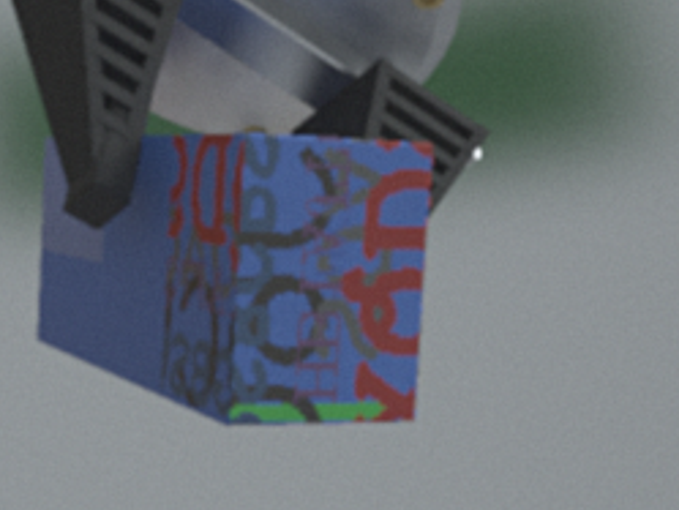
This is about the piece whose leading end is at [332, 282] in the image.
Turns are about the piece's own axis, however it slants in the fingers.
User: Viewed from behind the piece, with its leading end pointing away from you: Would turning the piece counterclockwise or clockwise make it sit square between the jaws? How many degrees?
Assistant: Counterclockwise, 26°
